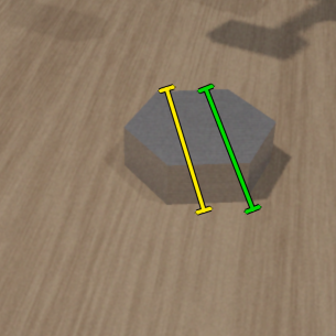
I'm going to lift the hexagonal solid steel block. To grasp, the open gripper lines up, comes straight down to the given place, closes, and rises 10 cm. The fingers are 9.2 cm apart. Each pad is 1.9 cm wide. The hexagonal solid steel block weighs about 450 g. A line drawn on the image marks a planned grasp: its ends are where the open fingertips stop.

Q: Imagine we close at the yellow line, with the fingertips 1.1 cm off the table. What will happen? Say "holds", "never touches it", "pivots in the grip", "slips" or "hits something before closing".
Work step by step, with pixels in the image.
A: Open fingertips: (166, 88) and (203, 210)
Way in: clear.
The fingers overlap it by 0.9 cm from their tips.
Width at the pads: 5.7 cm
Once gripped, the pads press on it head-on.
Weight: about 450 g
Center of mass: (198, 143), 0.7 cm horizontally from the middle of where it's gripped
The pads can hold that.
Answer: holds
